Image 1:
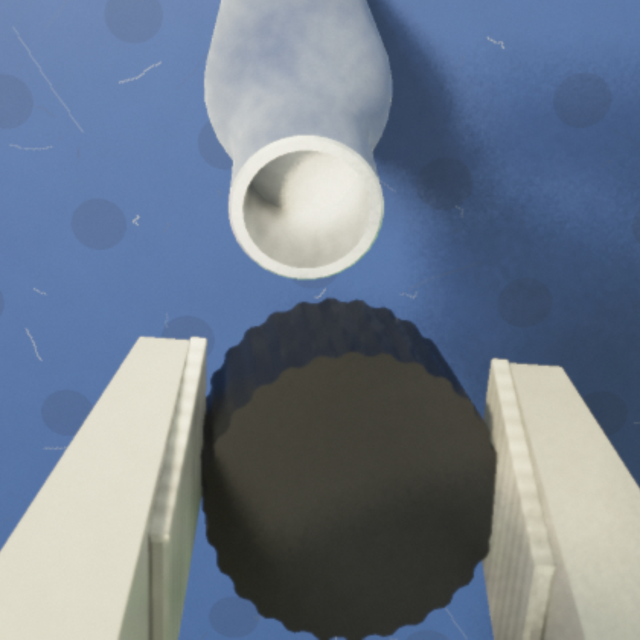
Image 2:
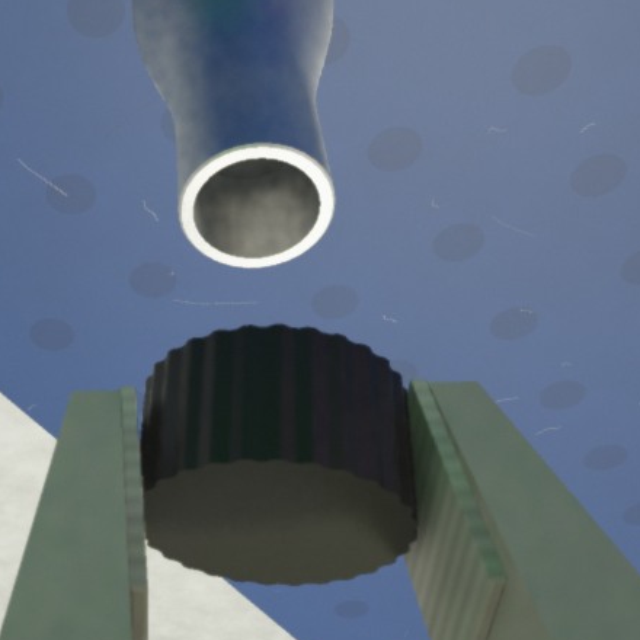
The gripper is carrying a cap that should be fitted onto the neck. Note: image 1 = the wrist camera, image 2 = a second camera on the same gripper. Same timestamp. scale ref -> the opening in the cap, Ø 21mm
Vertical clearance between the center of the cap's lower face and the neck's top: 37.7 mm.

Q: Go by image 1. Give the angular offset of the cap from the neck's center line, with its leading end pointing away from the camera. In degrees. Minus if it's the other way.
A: 8.9

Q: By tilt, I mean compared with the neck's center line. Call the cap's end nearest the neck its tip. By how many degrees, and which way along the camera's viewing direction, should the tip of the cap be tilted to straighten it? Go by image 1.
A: 8.9° toward the camera
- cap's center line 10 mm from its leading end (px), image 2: (272, 493)
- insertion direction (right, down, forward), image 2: [0.05, -0.68, 0.73]
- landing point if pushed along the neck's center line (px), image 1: (317, 251)
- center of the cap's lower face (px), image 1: (331, 425)
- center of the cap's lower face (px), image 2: (272, 401)
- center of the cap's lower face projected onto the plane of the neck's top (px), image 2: (246, 173)

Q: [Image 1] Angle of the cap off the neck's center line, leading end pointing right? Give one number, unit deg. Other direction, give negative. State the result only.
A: -5.5
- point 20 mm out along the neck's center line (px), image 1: (311, 283)

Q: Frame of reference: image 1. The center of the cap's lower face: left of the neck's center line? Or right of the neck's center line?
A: right

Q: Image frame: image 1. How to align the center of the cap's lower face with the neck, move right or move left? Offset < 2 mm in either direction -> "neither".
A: neither
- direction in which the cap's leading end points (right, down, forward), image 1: [-0.07, -0.10, 0.99]
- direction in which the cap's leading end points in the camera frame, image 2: [0.12, -0.79, 0.60]
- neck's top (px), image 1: (306, 210)
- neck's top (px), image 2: (256, 210)

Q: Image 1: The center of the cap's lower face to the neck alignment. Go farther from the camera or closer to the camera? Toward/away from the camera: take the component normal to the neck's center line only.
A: closer
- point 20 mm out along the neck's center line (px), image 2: (269, 318)

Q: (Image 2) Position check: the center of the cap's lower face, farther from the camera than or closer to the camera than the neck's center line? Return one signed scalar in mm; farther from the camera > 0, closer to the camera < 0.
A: -5.9

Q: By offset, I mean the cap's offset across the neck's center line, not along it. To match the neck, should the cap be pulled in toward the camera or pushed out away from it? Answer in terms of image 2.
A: Pushed out
